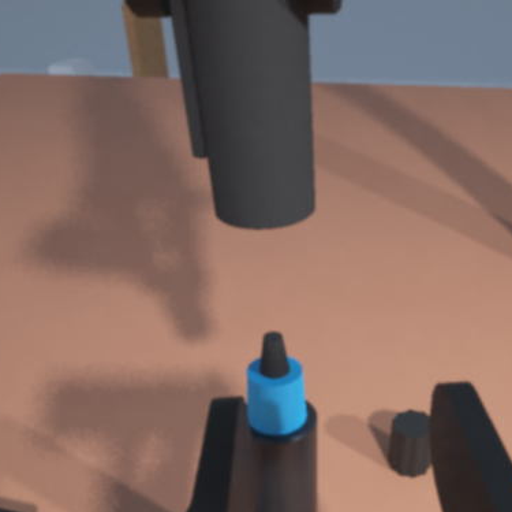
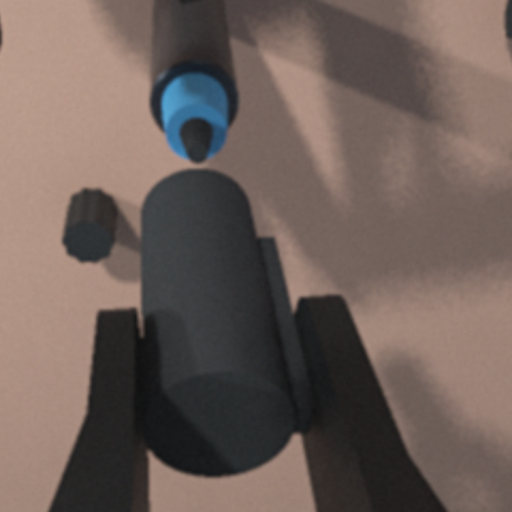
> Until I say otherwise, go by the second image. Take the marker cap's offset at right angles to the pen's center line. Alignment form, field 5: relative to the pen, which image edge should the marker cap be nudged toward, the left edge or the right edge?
Right edge
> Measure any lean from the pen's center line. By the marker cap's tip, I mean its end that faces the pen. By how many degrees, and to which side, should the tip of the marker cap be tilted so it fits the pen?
1.8° to the right
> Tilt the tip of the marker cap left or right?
Right
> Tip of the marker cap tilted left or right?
Left
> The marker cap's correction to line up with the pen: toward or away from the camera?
Away
